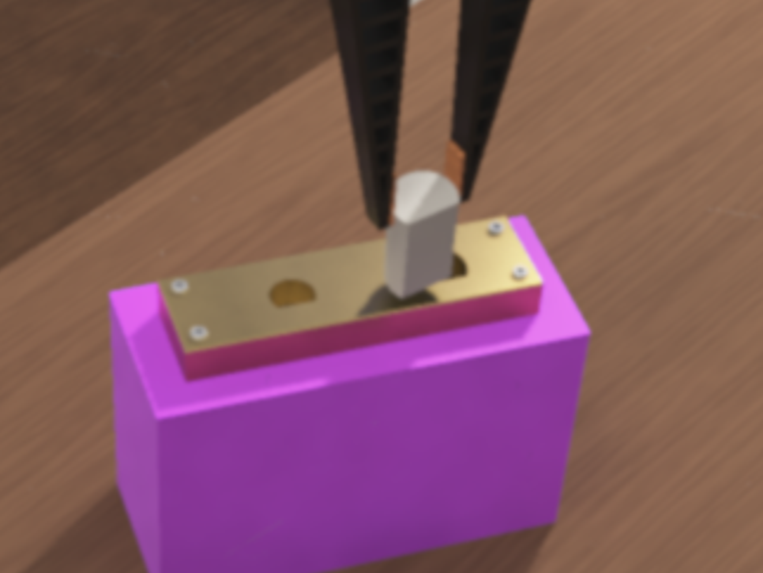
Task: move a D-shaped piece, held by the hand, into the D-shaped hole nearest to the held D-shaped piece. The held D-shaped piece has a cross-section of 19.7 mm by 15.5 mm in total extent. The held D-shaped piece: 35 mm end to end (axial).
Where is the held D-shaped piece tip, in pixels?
(417, 273)

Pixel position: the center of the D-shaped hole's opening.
(434, 268)

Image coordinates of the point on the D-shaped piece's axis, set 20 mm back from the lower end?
(421, 231)

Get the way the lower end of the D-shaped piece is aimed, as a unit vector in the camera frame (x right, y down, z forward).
[0.00, 0.47, 0.88]

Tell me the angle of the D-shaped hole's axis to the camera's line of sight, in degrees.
48.6

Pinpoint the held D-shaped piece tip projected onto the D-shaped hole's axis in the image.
(436, 254)

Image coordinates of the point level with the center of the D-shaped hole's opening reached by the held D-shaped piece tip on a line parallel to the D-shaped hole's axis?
(415, 288)

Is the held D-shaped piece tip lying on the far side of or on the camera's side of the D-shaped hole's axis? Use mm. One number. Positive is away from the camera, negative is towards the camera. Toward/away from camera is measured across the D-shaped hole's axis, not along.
-9.4

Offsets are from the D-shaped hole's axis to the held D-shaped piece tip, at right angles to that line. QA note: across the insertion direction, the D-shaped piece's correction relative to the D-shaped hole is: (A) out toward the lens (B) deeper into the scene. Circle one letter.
B

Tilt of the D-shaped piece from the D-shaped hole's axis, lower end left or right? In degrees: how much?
0.2 deg right

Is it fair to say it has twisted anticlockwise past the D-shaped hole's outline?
Yes

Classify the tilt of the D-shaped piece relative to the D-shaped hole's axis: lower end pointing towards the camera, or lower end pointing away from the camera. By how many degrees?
11.6 deg away

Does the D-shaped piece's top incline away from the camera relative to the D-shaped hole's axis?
no

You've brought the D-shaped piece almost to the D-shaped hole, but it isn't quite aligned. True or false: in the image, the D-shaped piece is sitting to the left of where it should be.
True

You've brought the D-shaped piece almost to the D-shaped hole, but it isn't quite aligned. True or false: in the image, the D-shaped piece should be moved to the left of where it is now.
False

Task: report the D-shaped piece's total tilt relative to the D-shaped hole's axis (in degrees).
11.6
